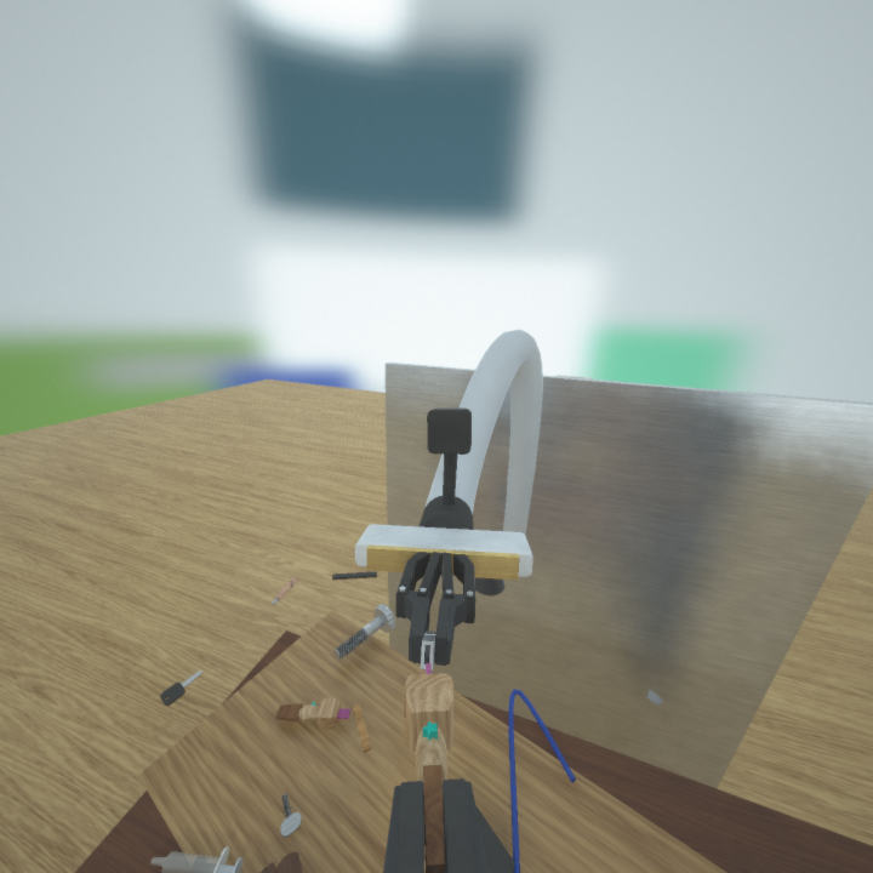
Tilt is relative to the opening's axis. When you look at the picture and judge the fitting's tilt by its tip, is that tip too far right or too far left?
The tip is too far left.

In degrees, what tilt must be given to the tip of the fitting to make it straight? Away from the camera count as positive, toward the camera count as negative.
+14°

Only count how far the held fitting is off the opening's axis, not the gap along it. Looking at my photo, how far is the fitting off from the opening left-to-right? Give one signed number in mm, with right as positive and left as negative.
+2.9 mm

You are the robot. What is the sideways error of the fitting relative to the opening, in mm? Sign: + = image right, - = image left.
+2.9 mm

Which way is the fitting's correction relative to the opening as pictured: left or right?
Left
